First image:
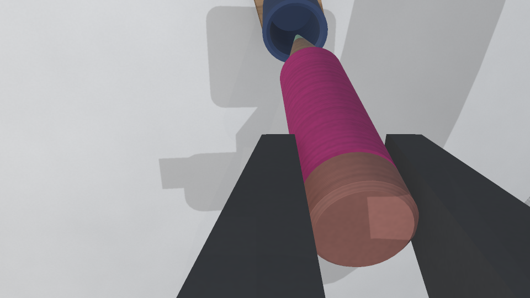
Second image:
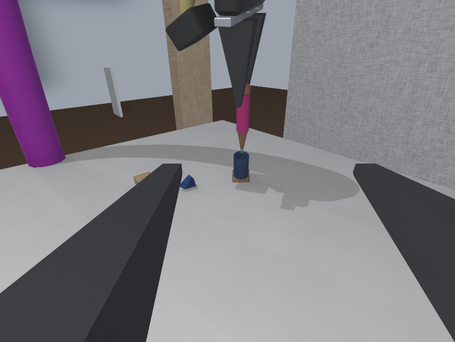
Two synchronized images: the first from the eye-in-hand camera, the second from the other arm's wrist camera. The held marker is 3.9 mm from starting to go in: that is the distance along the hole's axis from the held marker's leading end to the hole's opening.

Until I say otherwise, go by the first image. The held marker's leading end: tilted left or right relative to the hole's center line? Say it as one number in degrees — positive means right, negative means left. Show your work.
Leading end at (297, 37)
50 mm back along its center line: (319, 100)
If it were straight, that would be at (311, 101)
The difference has a component of 7.8 px right
At about 4.36 px/mm, that's 7.8 / 4.36 = 1.8 mm
Its rear end leans asin(1.8 / 50) = 2° that way, so its leading end points left
Final answer: -2
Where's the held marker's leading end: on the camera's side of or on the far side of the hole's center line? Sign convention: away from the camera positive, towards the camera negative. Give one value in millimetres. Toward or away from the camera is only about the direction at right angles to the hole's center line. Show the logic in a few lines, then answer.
The first image: leading end at (297, 37), hole at (295, 32)
The second image: leading end at (241, 152), hole at (241, 155)
Let g be the gap along the axis, d the offset away from the first image's camera, and s the offset to the right in the first image
s ≈ 0.5 mm
In the first image it looks 1.7 mm out along the axis: 0.28 g + 0.96 d - 0.01 s = 1.7
In the second image it looks 3.5 mm out along the axis: 0.81 g - 0.01 d + 0.58 s = 3.5
Solving: g = 4.0 mm, d = 0.6 mm
Final answer: 0.6
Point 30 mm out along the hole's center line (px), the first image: (301, 63)
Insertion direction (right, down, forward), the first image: [0.00, -0.52, 0.86]
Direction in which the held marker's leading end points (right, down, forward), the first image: [-0.04, -0.52, 0.86]
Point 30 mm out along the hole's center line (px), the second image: (241, 137)
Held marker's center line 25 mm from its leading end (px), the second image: (242, 137)
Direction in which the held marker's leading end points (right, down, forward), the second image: [0.01, 0.79, 0.61]
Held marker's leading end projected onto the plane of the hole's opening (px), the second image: (241, 155)
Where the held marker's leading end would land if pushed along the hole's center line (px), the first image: (296, 33)
